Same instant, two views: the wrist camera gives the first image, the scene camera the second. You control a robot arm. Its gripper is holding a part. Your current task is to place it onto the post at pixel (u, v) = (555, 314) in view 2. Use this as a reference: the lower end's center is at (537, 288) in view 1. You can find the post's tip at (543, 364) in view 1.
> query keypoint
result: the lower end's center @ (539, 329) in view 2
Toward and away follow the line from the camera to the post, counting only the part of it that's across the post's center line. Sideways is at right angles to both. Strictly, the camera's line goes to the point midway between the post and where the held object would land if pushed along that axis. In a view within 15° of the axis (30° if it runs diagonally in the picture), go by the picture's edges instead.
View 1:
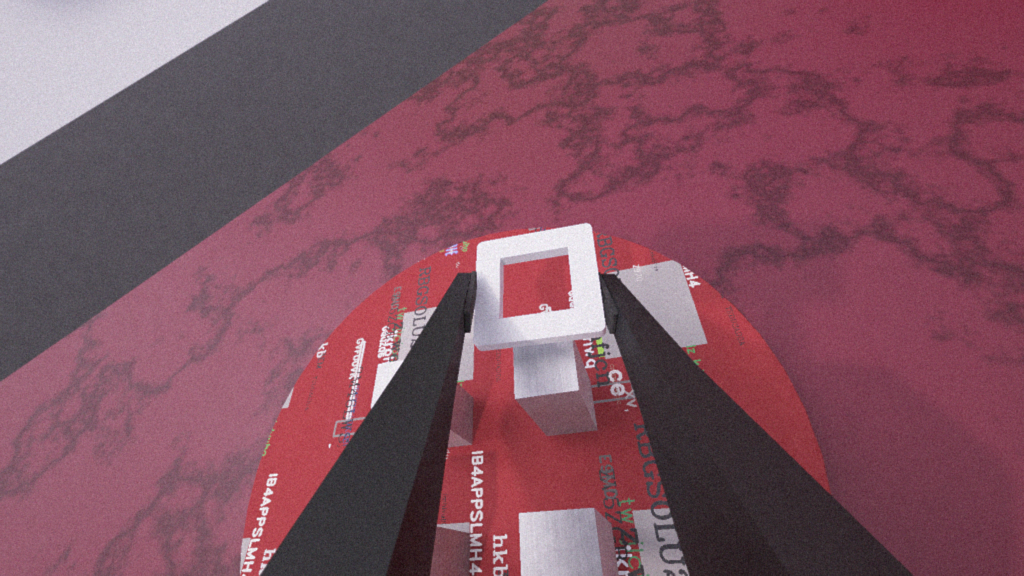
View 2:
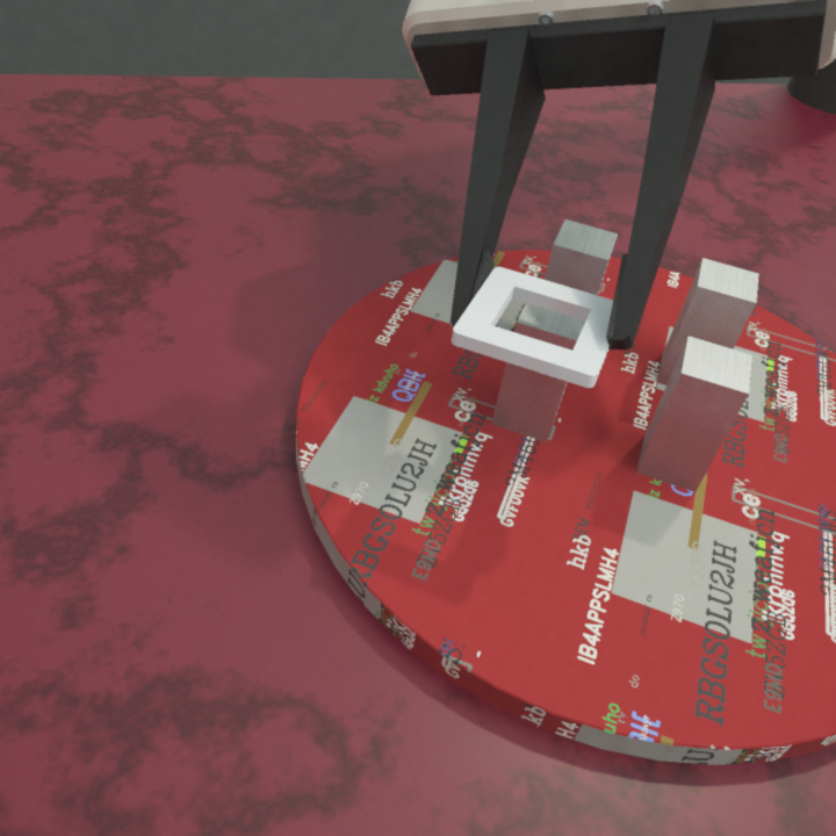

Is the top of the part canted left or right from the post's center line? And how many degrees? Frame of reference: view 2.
left, 1°
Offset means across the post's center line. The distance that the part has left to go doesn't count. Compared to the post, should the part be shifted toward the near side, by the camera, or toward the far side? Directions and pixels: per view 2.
Toward the far side, 22.7 mm.
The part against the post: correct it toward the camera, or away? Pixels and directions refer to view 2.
away
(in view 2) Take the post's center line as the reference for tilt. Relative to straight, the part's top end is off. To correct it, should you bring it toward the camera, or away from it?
toward
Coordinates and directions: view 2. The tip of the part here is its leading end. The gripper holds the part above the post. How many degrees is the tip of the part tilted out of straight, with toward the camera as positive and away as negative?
+3°
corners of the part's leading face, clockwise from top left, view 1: (481, 250), (592, 230), (607, 336), (477, 352)
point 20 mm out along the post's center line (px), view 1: (527, 335)
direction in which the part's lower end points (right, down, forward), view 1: [0.26, 0.51, 0.82]
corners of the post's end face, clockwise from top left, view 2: (532, 289), (591, 307), (579, 341), (516, 322)
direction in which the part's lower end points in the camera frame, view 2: [-0.11, 0.75, 0.65]
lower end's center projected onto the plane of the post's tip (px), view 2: (532, 354)
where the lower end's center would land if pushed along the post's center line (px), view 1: (543, 302)
